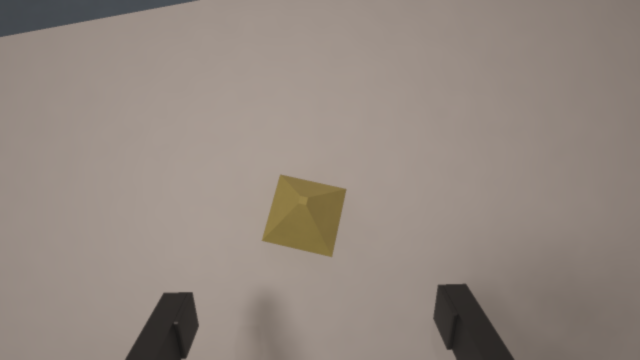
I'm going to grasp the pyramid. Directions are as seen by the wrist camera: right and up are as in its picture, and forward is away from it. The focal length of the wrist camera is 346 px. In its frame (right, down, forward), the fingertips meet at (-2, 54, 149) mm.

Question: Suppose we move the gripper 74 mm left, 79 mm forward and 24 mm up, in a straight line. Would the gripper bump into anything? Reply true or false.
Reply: true
